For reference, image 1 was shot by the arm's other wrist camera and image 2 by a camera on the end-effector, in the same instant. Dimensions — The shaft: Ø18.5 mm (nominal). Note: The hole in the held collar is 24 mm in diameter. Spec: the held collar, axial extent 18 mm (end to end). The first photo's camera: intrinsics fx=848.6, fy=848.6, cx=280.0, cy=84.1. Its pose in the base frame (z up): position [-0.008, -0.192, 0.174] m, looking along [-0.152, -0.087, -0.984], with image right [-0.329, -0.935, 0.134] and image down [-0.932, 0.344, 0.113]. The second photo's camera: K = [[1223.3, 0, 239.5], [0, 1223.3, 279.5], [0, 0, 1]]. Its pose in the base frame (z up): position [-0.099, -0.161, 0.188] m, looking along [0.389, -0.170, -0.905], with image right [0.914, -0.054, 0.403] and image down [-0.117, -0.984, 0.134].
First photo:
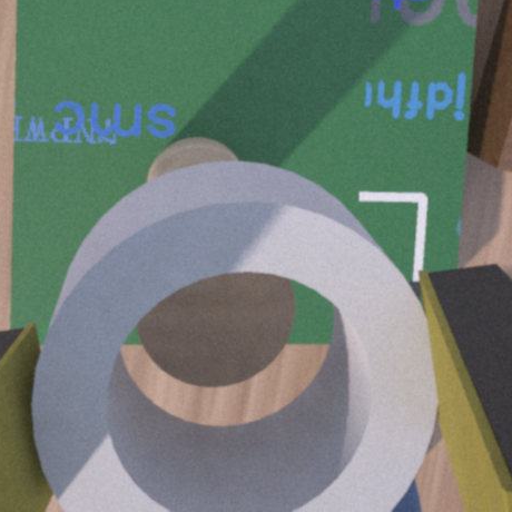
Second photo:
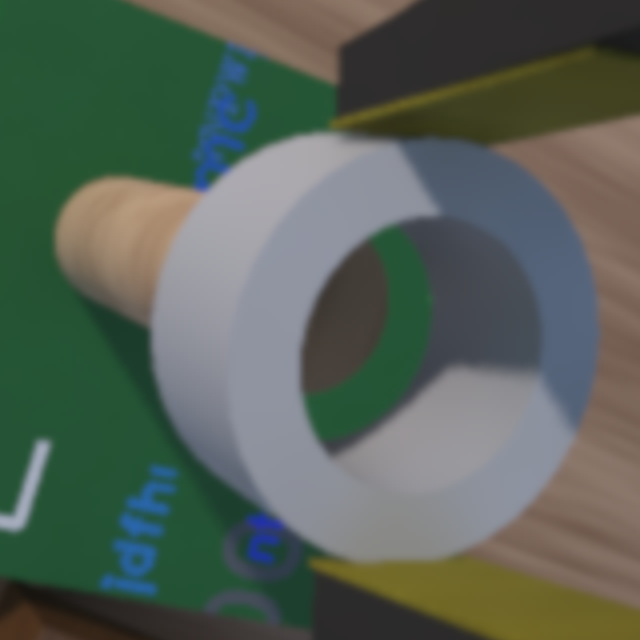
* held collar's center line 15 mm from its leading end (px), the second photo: [408, 350]
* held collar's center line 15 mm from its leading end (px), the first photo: [239, 385]
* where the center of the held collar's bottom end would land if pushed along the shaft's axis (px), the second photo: [308, 314]
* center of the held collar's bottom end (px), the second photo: [327, 321]
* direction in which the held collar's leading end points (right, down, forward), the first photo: [-0.13, -0.11, 0.98]
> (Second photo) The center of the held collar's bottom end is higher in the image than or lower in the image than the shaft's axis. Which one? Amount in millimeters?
lower, 1.0 mm
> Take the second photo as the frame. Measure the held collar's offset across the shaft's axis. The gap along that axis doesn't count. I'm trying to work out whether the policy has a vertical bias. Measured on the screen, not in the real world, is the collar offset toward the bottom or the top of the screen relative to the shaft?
Bottom
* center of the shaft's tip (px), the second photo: [309, 305]
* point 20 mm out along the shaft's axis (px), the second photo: [415, 340]
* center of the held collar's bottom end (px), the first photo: [227, 323]
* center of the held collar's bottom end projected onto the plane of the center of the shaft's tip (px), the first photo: [225, 309]
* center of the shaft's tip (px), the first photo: [216, 311]
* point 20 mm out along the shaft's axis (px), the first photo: [229, 392]
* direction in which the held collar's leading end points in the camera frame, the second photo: [-0.40, -0.13, 0.91]
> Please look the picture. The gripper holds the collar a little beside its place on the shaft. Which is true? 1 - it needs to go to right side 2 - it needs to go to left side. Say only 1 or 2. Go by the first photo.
2
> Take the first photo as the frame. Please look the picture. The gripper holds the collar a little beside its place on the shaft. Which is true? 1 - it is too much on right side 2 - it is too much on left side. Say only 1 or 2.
1
